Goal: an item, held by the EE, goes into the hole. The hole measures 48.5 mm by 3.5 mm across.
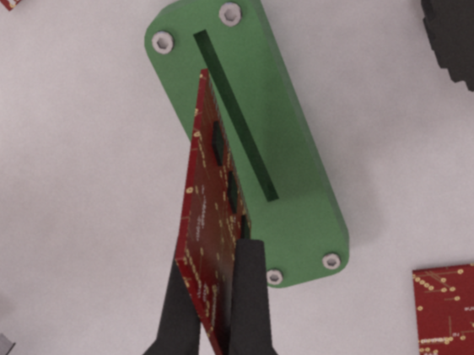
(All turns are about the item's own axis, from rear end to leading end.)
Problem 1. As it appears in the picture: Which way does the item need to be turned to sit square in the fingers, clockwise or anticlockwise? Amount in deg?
clockwise, 17°

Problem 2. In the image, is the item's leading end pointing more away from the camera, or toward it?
away

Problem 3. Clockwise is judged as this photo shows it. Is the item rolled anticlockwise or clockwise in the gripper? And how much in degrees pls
anticlockwise, 17°

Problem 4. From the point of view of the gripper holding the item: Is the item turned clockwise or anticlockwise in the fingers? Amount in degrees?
anticlockwise, 17°
